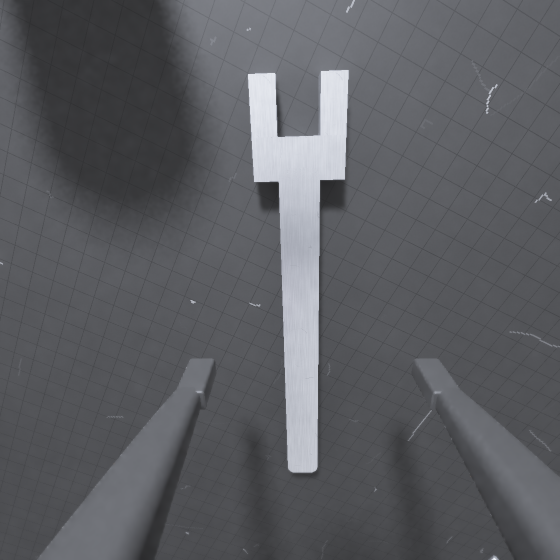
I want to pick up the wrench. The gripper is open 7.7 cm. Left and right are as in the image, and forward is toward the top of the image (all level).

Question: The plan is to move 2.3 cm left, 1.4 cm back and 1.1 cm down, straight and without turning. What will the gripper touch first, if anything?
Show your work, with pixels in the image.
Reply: Path of the gripper's tip: (313, 366) to (258, 378)
Height above the table: 5.6 cm to 4.5 cm
Nothing is in the way.
Answer: Nothing
